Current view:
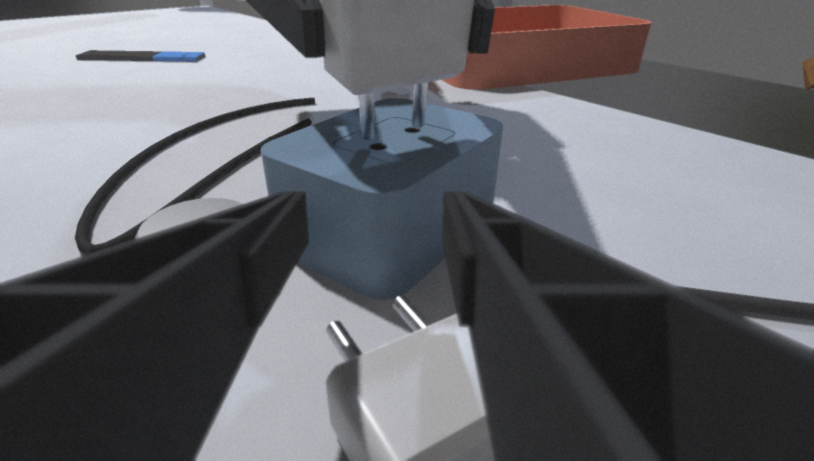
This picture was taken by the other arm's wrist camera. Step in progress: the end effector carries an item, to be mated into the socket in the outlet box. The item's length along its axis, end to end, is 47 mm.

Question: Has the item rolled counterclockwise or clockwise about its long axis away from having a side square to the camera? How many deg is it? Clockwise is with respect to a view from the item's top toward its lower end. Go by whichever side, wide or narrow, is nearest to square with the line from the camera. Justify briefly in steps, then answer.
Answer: Across its lower end, its midline runs from (360, 139) to (423, 124)
Square to the camera, that would run from (357, 129) to (428, 133)
So it's rolled about 31° counterclockwise
=> 31 degrees counterclockwise

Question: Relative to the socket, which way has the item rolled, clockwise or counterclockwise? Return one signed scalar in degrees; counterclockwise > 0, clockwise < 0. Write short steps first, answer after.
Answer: Across its lower end, its midline runs from (360, 139) to (423, 124)
Matched to the socket, that would run from (370, 145) to (413, 119)
So it's rolled about 23° clockwise
=> -23

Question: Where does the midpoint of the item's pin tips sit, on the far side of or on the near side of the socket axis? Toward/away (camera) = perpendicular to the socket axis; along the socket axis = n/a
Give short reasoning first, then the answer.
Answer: Lower end at (393, 131), socket at (395, 138)
Gap along the axis ≈ 3.3 mm
Pushed straight in, it lands at (393, 141)
Its miss has a component of 3.2 px to the near side
Scale that way ≈ 1.12 px/mm
Offset = 3.2 / 1.12 = 2.9 mm
=> near side

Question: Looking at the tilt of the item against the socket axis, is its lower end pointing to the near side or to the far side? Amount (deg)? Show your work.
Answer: If it were straight, the item would be seen about 70° from end-on
It's seen about 62° from end-on
Its top leans 70 - 62 = 8° to the near side, so its lower end points to the far side
=> 8 degrees to the far side

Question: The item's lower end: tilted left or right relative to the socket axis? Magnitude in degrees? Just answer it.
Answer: 2 degrees left

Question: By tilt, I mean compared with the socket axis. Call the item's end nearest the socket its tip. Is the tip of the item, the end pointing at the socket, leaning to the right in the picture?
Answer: No

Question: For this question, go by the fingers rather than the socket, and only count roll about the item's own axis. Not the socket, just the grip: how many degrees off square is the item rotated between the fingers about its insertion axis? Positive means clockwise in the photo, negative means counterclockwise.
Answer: -18°

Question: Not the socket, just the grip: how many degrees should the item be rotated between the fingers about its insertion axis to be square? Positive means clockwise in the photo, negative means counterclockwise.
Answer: 18°

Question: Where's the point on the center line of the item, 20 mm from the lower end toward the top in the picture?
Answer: (395, 70)

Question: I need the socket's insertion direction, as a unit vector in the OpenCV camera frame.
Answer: [-0.01, 0.85, 0.53]

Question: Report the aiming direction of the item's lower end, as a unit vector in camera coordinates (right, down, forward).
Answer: [-0.06, 0.77, 0.64]
